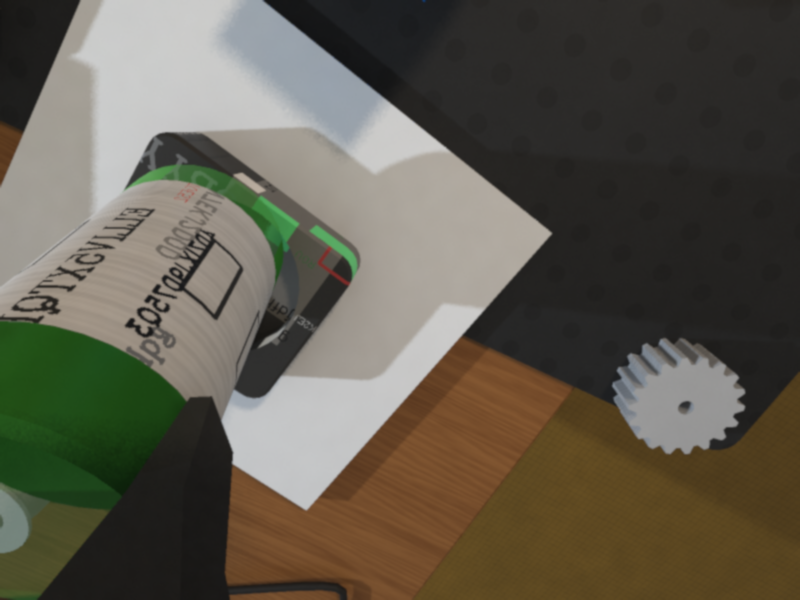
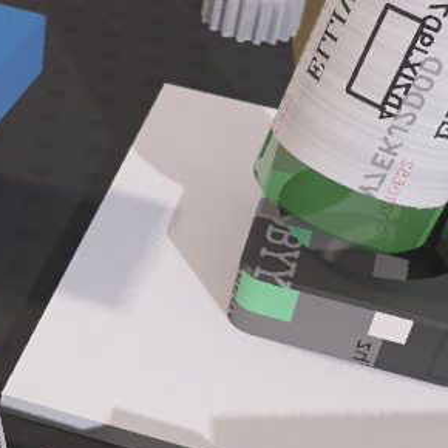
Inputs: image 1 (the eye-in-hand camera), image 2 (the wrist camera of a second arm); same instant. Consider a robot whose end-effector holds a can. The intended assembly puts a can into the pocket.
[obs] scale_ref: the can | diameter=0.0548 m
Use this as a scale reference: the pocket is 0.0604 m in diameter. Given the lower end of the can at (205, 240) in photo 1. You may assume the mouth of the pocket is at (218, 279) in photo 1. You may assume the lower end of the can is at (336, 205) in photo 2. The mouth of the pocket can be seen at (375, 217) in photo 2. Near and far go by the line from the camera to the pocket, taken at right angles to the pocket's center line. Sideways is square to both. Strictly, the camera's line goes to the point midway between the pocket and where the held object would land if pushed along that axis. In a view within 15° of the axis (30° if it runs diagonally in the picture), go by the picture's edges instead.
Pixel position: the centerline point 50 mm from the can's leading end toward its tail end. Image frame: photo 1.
(141, 327)

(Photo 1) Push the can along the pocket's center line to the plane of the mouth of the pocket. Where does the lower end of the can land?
(213, 236)

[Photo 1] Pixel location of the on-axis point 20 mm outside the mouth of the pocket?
(193, 296)

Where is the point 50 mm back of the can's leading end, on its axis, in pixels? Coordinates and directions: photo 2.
(416, 45)

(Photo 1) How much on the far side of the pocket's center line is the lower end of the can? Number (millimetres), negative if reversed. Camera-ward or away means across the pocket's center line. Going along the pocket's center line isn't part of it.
-7.8

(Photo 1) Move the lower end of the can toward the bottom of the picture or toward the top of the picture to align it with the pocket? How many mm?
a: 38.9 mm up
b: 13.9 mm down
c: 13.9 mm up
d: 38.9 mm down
b

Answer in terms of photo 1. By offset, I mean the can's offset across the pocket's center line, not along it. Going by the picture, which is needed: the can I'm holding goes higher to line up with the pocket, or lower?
lower

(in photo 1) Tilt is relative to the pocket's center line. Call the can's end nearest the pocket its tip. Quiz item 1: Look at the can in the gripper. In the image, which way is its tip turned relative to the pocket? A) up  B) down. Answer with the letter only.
A

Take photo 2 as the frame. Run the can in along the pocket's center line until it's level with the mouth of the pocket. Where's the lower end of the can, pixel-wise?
(330, 224)

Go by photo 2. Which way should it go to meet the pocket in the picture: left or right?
Right

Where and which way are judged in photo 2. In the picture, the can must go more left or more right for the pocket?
More right
